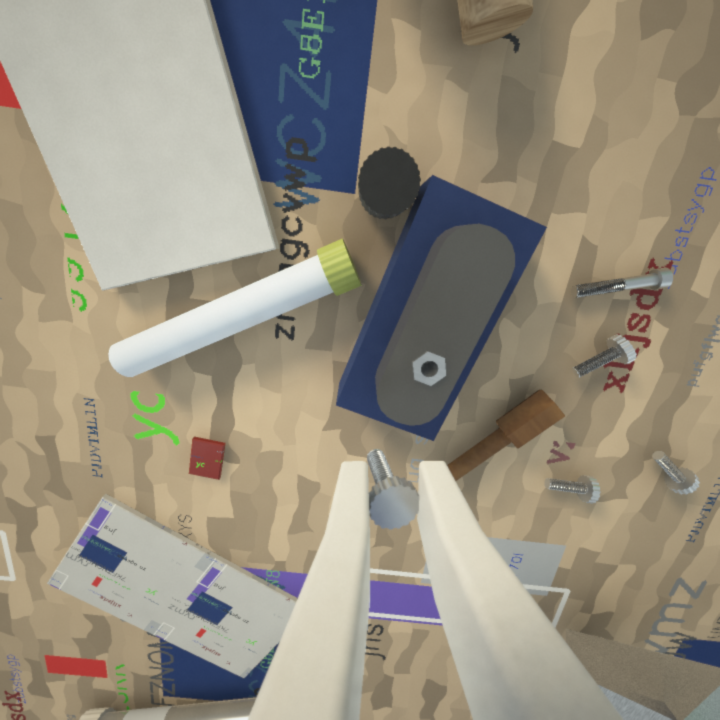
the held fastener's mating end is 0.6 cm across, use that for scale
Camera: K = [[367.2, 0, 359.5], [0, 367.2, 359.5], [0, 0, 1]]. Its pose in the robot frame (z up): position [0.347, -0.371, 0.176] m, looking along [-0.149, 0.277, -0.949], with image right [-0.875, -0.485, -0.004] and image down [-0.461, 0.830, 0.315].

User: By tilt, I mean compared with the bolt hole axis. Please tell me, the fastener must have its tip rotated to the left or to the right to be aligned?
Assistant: To the right.
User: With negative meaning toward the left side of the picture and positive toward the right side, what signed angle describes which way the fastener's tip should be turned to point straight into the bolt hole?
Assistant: +10.1°
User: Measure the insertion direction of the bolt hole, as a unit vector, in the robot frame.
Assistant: [0.00, 0.00, -1.00]
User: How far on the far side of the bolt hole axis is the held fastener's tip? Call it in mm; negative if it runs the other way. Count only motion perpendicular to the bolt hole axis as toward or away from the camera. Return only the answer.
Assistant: 15.8
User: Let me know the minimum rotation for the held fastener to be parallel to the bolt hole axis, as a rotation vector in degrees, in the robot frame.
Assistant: [-5, 9, 0]
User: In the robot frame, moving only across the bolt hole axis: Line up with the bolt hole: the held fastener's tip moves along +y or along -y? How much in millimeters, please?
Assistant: 29.4 mm -y
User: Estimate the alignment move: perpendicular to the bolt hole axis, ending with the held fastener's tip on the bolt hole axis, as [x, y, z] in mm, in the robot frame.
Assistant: [-7.8, -29.4, 0.0]
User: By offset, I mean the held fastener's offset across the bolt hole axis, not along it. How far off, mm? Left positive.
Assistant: 26.0 mm
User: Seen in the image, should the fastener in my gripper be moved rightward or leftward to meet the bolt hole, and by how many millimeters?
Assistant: Rightward, 26.0 mm
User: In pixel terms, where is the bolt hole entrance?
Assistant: [429, 369]
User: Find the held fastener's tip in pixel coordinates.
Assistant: [375, 456]
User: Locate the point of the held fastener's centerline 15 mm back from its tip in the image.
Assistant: [386, 484]
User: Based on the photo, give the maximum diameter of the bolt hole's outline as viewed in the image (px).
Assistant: 18
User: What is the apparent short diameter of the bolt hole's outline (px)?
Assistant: 16
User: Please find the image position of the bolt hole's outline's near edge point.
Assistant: [427, 361]
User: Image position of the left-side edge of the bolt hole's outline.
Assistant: [420, 371]
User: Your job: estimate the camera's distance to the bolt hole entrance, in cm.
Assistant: 14.1 cm
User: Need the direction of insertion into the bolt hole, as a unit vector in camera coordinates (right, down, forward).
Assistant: [0.00, -0.31, 0.95]
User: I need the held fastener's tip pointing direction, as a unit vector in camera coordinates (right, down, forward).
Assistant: [-0.18, -0.31, 0.93]
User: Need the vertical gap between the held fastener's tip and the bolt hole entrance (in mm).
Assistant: 24.8
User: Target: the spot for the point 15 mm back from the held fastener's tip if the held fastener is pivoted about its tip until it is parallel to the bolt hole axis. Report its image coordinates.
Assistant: [377, 485]
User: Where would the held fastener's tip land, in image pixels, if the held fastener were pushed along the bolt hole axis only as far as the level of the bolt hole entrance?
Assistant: [373, 421]
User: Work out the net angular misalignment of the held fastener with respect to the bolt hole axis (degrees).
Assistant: 10.5
